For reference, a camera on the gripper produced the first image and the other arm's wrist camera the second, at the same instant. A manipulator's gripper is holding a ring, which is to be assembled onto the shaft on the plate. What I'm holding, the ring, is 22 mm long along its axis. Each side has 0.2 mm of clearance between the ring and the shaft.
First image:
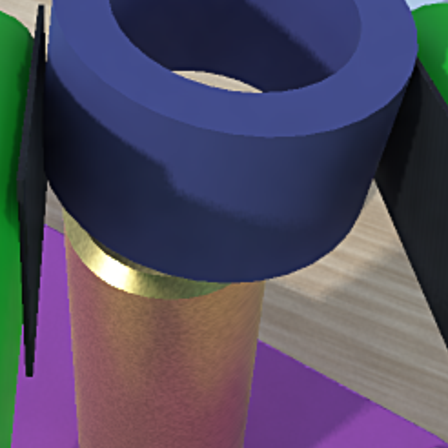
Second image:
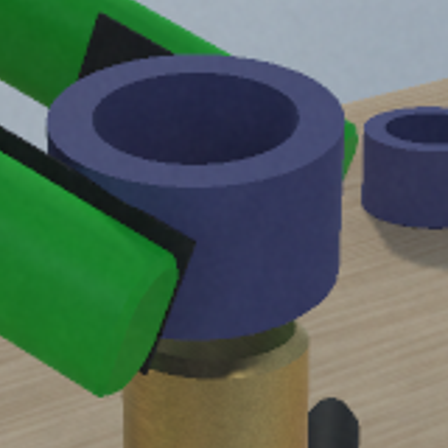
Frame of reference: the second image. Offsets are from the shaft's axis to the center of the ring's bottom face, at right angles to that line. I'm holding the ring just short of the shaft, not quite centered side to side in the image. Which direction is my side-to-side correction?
Rightward.
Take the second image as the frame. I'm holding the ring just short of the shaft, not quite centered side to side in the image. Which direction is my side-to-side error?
Leftward.
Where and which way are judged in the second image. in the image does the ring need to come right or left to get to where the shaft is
right
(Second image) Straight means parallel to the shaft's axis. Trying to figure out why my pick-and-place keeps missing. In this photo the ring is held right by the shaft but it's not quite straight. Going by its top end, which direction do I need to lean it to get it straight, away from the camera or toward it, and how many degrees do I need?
Away from the camera, 8°
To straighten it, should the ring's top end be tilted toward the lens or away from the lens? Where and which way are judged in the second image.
Away from the lens, 8 degrees.
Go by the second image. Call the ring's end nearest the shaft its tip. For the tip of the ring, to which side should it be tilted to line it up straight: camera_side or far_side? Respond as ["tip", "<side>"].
["tip", "camera_side"]
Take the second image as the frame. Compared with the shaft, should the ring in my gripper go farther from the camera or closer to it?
It should go farther from the camera.
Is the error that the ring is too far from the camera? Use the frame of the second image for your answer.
No
